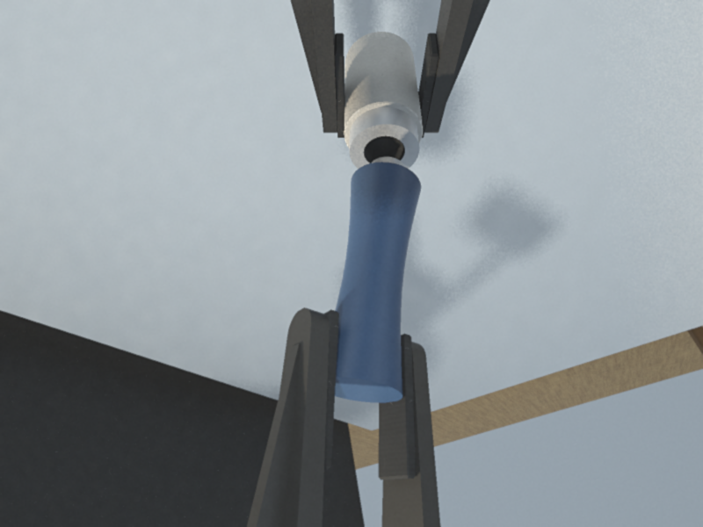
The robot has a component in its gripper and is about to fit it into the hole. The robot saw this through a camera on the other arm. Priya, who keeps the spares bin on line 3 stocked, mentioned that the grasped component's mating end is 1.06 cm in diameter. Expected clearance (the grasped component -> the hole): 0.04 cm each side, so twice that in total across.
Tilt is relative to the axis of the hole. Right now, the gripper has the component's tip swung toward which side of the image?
Right
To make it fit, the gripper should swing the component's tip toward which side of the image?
Left
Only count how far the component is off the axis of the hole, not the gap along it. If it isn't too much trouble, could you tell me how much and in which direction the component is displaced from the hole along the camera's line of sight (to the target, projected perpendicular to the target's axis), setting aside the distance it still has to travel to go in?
2.1 mm away from the camera
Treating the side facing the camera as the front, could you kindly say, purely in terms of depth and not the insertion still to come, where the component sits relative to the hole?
Behind it
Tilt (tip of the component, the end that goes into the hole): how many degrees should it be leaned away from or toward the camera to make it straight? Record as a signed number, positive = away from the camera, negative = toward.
3°
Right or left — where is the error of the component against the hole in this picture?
Right
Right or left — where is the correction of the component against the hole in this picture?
Left
